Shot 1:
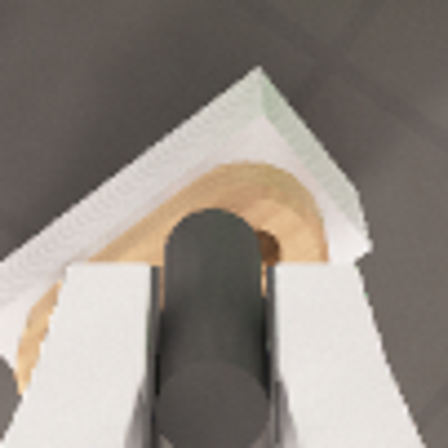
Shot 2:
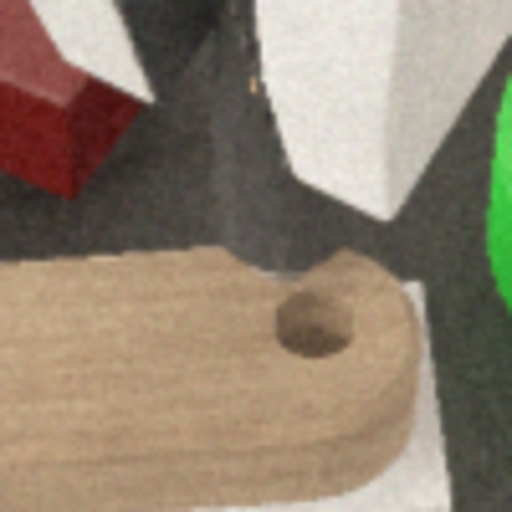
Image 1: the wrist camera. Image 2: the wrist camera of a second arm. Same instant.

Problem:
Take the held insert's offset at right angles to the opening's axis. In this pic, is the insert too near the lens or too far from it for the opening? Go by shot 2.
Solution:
Too far

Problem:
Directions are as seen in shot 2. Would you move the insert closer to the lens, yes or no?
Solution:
Yes
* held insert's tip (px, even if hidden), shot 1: (212, 236)
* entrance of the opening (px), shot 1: (253, 255)
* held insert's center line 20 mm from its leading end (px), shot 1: (212, 300)
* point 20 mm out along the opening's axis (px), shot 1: (258, 318)
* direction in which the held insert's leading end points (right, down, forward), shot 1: [0.00, -0.43, 0.91]
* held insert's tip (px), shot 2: (283, 257)
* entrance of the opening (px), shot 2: (314, 323)
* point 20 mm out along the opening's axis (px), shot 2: (319, 175)
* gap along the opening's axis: 2 mm
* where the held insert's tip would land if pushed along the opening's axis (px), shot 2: (283, 270)
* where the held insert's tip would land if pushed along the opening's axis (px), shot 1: (212, 231)
